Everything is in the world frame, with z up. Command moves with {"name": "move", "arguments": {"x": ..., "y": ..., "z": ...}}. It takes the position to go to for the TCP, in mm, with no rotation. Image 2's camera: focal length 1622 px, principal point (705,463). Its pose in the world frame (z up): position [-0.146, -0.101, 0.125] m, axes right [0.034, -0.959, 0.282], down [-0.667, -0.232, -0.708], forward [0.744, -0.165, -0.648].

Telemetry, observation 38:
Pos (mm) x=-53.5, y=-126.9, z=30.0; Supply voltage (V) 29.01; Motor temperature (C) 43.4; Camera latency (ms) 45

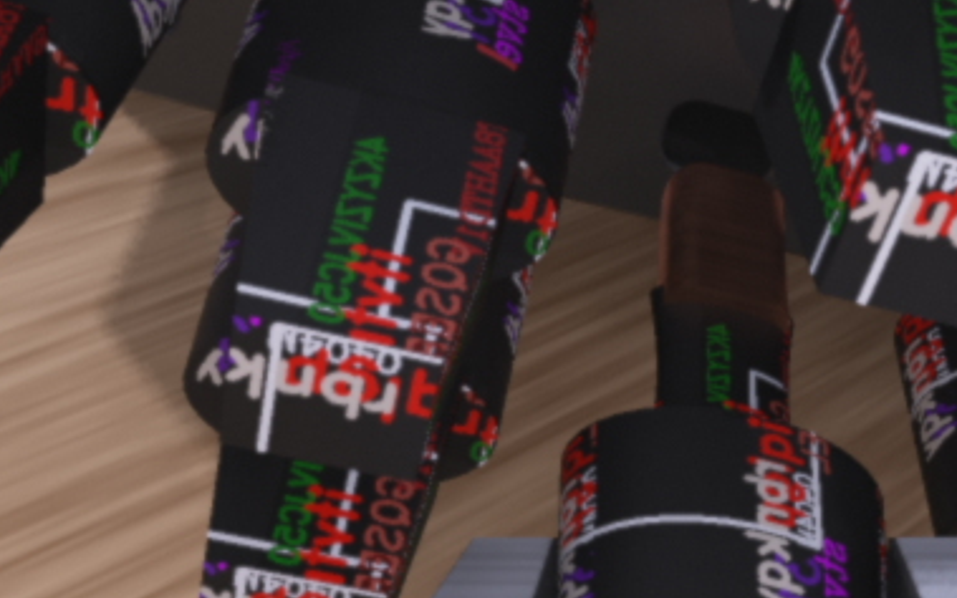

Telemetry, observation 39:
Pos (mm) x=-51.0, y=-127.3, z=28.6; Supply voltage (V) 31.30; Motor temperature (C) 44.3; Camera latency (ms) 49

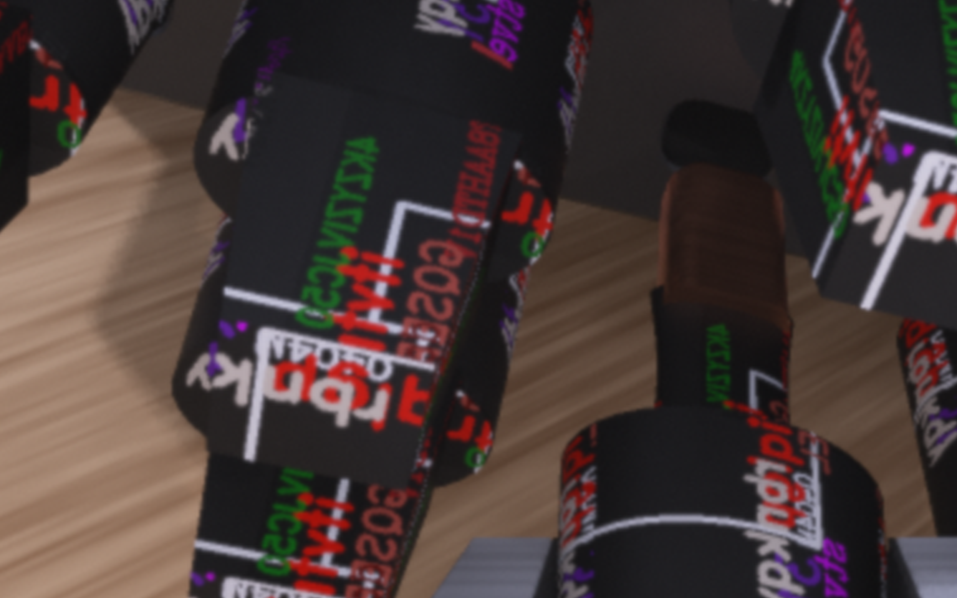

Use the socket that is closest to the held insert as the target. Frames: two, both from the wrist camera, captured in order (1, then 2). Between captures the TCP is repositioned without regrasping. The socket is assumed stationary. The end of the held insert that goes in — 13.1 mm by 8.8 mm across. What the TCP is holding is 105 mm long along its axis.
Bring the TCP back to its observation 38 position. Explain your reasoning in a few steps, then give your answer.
Now at x=-51.0, y=-127.3, z=28.6
Move by x=-2.5, y=0.4, z=1.4
x: -51.0 - 2.5 = -53.5
y: -127.3 + 0.4 = -126.9
z: 28.6 + 1.4 = 30.0
Answer: {"name": "move", "arguments": {"x": -53.5, "y": -126.9, "z": 30.0}}
